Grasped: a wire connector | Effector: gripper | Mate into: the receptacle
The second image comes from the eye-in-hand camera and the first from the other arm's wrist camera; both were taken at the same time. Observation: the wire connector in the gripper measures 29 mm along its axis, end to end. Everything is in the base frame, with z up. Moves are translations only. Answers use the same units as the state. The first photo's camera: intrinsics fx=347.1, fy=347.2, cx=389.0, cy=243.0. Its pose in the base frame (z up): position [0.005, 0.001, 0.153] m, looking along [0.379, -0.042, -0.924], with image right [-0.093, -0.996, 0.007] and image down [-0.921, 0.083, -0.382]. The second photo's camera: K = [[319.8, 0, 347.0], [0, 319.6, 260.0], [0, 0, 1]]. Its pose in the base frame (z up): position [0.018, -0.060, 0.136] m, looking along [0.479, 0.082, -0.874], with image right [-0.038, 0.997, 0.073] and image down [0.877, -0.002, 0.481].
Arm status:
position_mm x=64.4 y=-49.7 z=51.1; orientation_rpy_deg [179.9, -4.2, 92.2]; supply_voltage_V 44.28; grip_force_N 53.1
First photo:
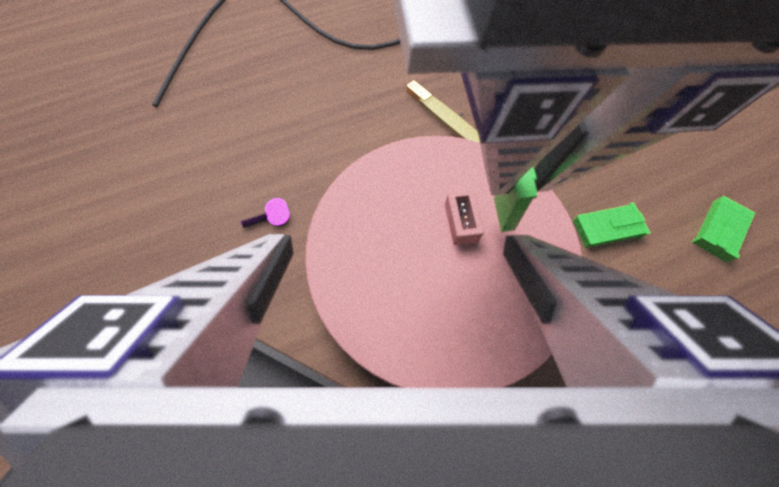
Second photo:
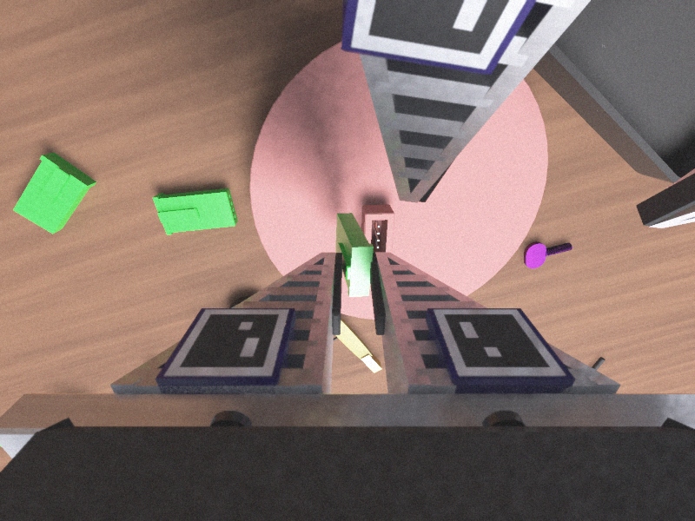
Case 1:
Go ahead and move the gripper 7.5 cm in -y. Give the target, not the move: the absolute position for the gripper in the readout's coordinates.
x=64.4 y=-124.7 z=51.1
